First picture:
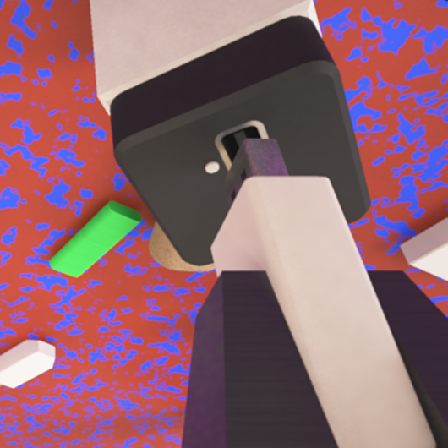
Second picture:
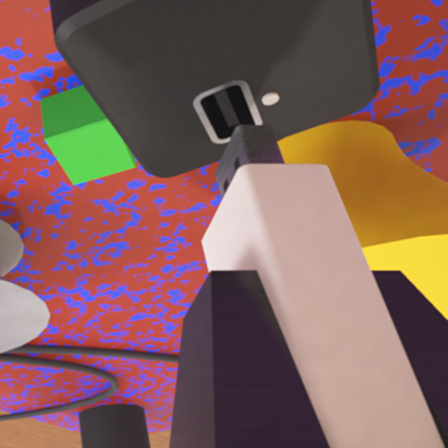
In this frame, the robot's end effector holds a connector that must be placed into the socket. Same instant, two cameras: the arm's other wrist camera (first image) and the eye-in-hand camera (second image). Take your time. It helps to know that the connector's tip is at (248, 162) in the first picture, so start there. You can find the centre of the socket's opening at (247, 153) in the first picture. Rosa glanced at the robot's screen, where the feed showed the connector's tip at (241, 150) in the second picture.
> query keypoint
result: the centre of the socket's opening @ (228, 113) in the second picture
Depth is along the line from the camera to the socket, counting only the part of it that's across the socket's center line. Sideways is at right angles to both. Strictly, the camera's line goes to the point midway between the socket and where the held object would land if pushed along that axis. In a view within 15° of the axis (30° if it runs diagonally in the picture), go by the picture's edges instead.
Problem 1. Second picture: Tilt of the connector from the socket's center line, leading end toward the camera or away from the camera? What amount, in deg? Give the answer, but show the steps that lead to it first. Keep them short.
Leading end at (241, 150)
30 mm back along its center line: (305, 353)
If it were straight, that would be at (308, 360)
The difference has a component of 6.5 px toward the camera
At about 2.55 px/mm, that's 6.5 / 2.55 = 2.5 mm
Its rear end leans asin(2.5 / 30) = 5° that way, so its leading end points away from the camera
Answer: away, 5°
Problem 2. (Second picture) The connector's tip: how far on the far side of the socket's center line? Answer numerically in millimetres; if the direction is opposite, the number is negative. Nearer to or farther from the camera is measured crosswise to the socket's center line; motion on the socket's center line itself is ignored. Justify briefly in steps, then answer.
The second picture: leading end at (241, 150), socket at (228, 113)
The first picture: leading end at (248, 162), socket at (247, 153)
Let g be the gap along the axis, d the offset away from the second picture's camera, and s the offset to the right in the second picture
s ≈ 0.2 mm
In the second picture it looks 5.3 mm out along the axis: 0.8 g + 0.61 d = 5.3
In the first picture it looks 1.2 mm out along the axis: 0.72 g - 0.69 d = 1.2
Solving: g = 4.4 mm, d = 2.9 mm
Answer: 2.9
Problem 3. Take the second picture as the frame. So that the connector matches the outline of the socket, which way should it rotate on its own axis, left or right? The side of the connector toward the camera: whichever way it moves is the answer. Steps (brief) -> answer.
Across its leading end, its midline runs from (224, 150) to (259, 150)
Matched to the socket, that would run from (223, 156) to (259, 143)
So it's rolled about 33° right
Answer: left
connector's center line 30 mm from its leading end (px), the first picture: (307, 355)
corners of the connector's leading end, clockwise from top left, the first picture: (243, 137), (277, 137), (252, 184), (221, 184)
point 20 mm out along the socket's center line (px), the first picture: (279, 257)
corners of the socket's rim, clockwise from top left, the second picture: (197, 99), (239, 82), (257, 127), (219, 141)
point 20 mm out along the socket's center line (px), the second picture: (267, 239)
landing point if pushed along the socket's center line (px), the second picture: (233, 124)
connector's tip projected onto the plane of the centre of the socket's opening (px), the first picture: (241, 141)
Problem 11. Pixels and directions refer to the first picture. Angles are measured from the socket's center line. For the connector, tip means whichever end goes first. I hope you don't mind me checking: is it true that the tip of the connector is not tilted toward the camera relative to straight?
No
